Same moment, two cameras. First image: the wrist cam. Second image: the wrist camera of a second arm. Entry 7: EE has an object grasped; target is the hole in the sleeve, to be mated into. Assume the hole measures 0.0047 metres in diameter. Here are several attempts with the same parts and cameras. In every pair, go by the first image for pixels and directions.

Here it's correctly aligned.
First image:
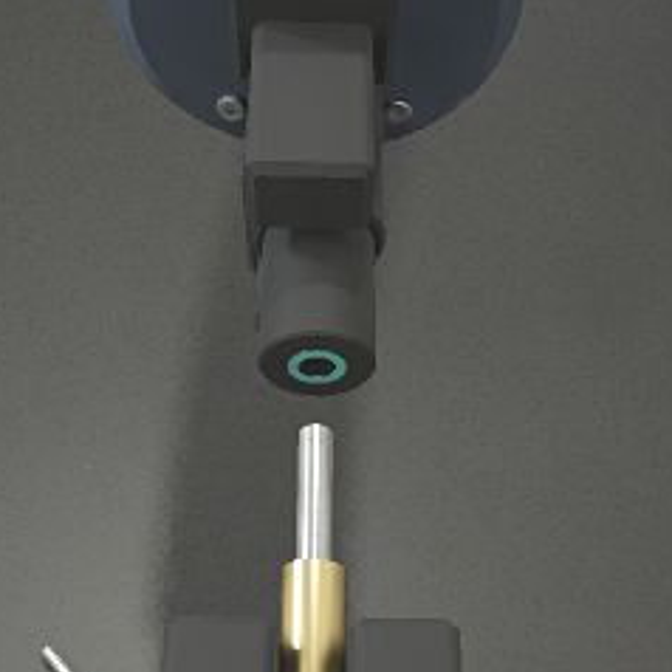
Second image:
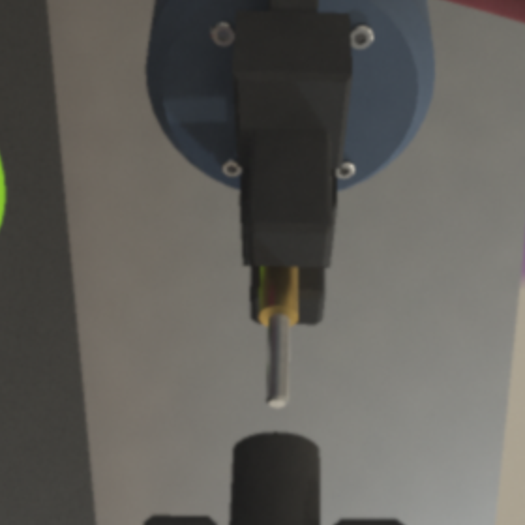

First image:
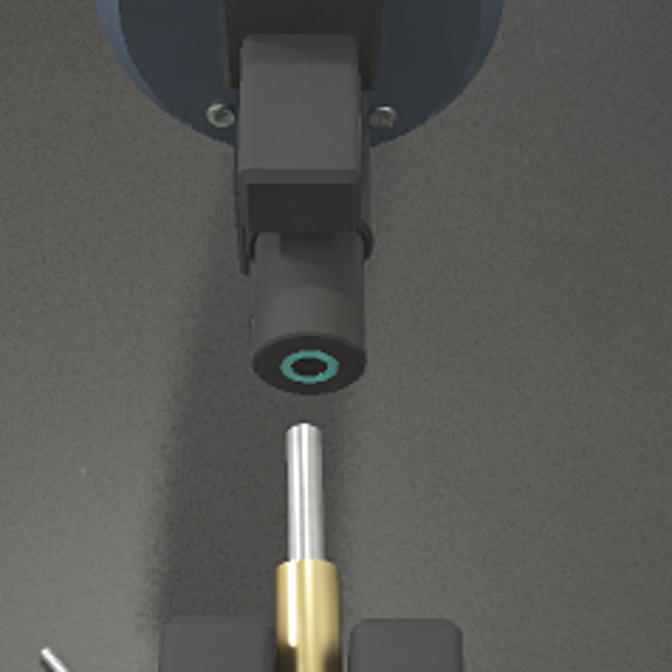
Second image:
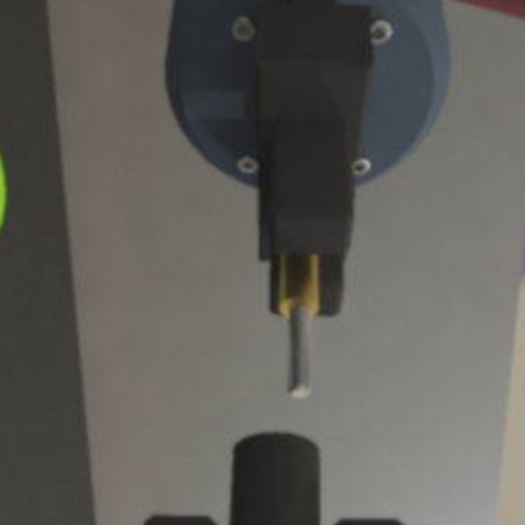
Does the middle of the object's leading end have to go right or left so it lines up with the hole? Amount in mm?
right, 0.7 mm
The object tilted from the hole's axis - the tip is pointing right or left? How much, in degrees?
left, 1 degree
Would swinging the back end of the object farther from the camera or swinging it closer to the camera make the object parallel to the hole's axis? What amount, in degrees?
0 degrees
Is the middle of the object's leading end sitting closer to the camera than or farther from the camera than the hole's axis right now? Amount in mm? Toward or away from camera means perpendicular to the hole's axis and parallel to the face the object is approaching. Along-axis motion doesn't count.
closer, 3.8 mm
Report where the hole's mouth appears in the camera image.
(309, 366)
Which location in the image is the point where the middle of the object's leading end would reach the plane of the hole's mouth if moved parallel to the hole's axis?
(303, 350)
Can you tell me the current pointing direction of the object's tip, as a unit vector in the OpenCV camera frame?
[-0.04, -0.87, 0.48]
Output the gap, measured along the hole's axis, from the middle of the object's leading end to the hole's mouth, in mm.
11.2 mm

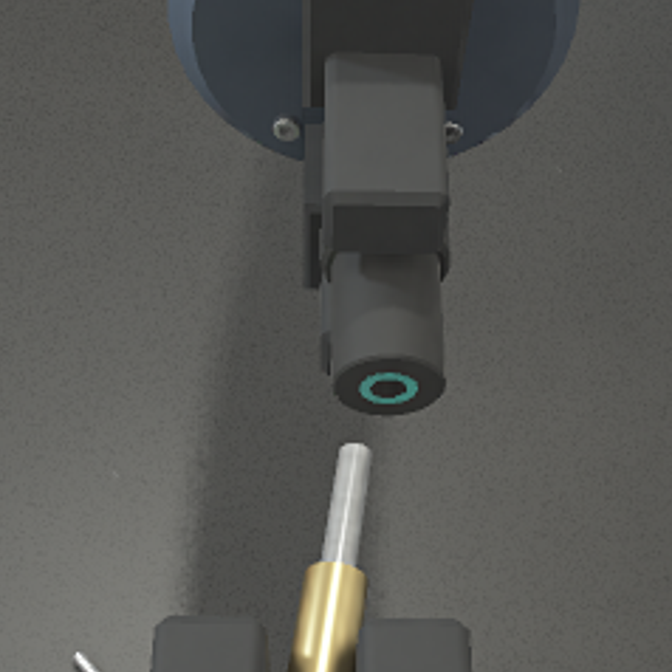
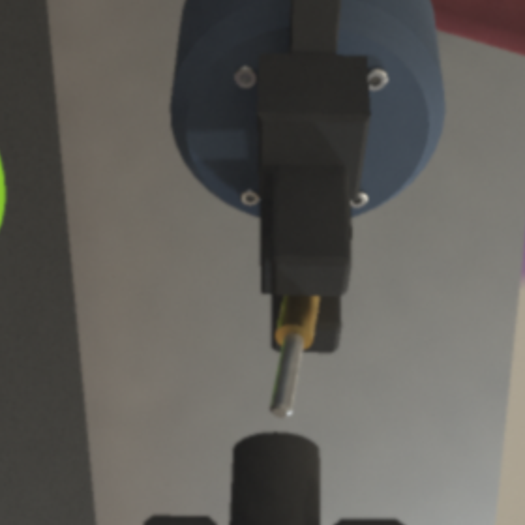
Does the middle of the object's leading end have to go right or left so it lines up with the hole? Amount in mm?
right, 4.1 mm
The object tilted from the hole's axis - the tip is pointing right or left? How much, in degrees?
right, 7 degrees
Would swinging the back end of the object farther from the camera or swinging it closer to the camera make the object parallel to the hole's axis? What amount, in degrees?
farther, 9 degrees
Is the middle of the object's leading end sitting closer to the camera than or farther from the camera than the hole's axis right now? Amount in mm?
closer, 0.8 mm
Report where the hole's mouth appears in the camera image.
(388, 388)
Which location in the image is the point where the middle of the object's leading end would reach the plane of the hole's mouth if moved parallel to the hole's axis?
(355, 385)
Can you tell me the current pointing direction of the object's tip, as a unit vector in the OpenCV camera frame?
[0.13, -0.79, 0.60]
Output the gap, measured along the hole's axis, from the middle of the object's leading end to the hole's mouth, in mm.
9.1 mm
